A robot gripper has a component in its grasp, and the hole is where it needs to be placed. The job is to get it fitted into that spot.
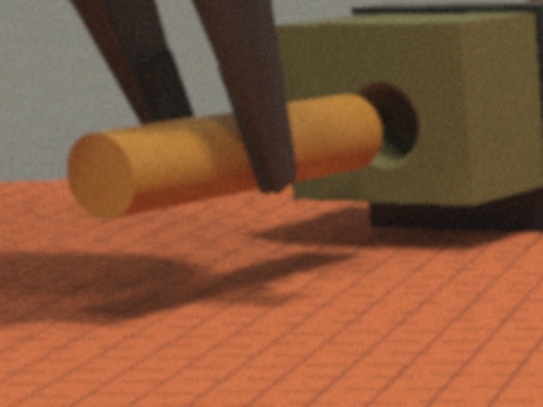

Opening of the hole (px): [383, 125]
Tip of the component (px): [351, 131]
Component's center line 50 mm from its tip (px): [212, 156]
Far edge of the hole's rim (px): [354, 131]
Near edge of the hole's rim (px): [413, 119]
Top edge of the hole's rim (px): [375, 88]
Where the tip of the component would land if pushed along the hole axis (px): [387, 124]
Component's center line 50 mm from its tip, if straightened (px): [212, 159]
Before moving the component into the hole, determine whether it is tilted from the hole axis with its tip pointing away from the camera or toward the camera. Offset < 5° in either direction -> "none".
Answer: none
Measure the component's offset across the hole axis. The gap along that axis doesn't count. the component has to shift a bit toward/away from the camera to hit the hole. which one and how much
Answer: away, 1 mm
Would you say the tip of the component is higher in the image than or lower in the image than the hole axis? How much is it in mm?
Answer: 0 mm
